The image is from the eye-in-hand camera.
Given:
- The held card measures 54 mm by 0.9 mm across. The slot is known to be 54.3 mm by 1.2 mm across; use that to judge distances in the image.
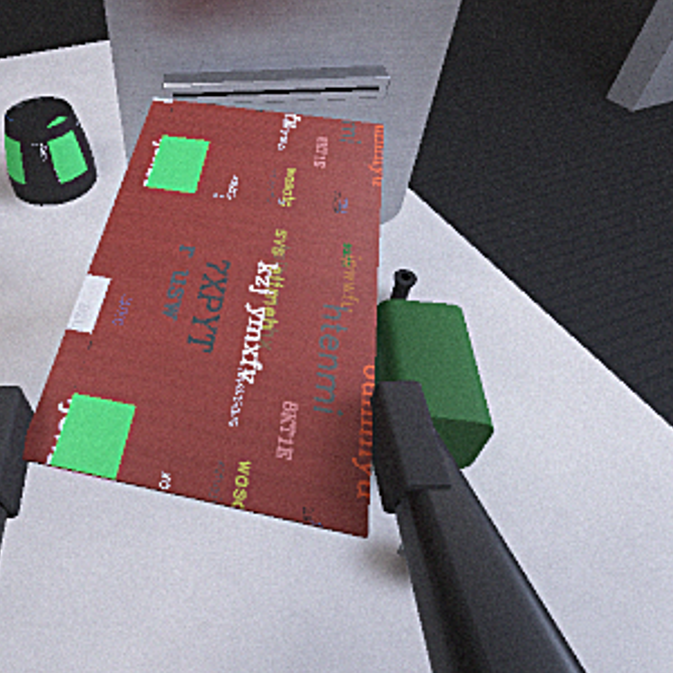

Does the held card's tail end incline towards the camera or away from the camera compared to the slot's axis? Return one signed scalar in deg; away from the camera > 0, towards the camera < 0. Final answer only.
9

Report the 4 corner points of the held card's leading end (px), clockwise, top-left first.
(159, 97), (377, 122), (376, 125), (159, 100)

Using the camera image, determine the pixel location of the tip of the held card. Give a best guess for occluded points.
(265, 111)

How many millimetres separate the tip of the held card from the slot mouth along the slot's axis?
17.8 mm

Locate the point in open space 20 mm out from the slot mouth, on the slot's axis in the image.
(285, 131)

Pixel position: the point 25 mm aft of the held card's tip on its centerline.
(248, 191)

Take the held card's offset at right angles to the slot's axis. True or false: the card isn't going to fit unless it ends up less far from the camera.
False

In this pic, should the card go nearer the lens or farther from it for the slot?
Farther

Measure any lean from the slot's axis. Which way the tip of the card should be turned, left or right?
It should be turned to the left.

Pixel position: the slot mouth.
(275, 92)
